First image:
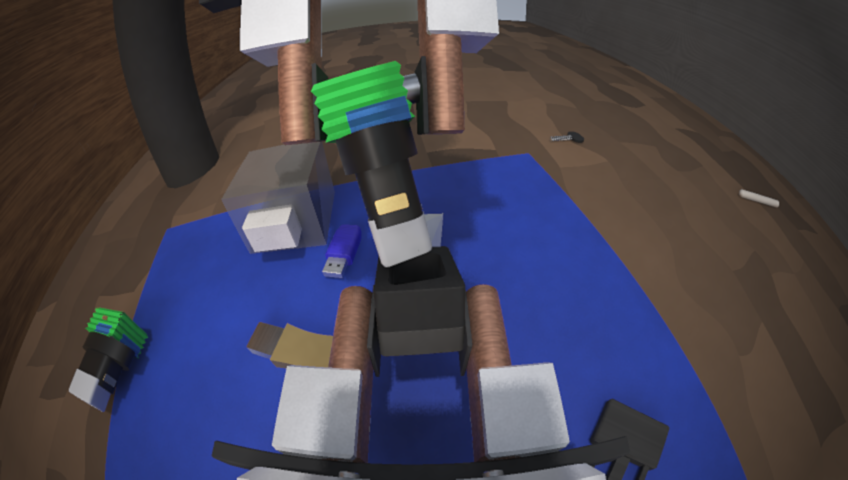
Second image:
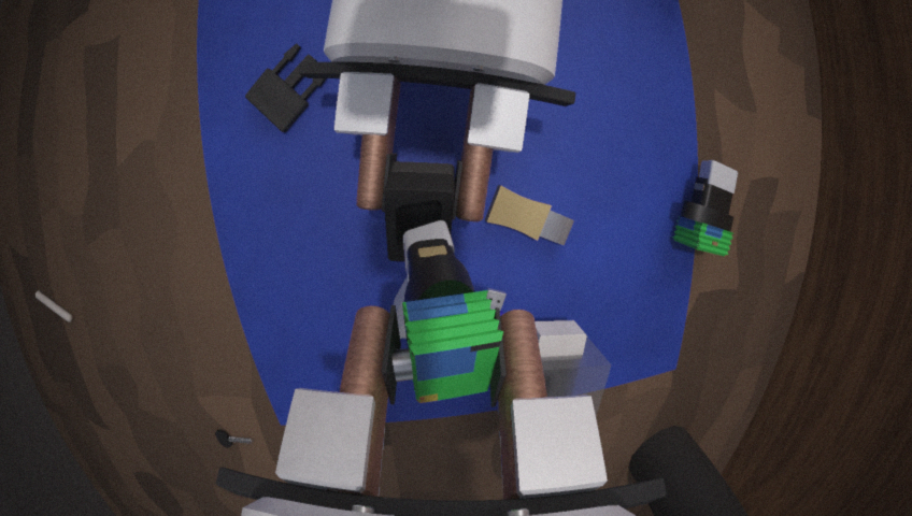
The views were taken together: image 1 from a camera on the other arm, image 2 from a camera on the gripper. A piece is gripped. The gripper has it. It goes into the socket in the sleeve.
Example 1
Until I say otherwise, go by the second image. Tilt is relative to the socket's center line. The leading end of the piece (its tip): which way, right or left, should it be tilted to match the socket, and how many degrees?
Right, 13°
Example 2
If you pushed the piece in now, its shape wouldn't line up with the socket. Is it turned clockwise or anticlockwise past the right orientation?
It's turned anticlockwise past it.
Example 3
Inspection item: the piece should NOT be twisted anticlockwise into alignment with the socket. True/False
True
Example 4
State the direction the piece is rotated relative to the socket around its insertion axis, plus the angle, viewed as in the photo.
counterclockwise, 2°
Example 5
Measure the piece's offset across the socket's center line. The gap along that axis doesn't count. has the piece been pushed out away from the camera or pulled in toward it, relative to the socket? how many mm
pushed out away from the camera, 6 mm
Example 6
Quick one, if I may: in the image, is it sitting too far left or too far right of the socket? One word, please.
right
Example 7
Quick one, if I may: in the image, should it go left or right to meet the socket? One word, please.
left
